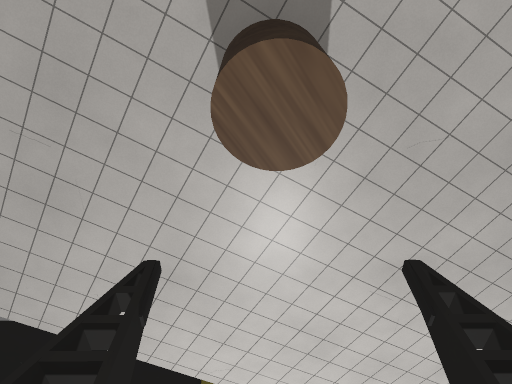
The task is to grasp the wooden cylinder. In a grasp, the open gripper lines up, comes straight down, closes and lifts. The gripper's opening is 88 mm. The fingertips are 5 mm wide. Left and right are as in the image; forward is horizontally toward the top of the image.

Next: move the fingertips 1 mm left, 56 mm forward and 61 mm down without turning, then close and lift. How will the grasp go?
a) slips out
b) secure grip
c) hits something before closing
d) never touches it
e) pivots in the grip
b

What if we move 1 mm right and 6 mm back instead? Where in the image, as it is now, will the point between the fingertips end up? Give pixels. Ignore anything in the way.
[284, 276]

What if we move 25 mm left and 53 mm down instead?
[222, 188]

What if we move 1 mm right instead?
[285, 265]

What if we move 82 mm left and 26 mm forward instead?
[32, 206]

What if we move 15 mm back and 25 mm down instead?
[277, 249]

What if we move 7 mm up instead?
[283, 279]

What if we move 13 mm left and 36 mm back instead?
[248, 329]

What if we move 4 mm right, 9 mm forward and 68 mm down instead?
[282, 158]
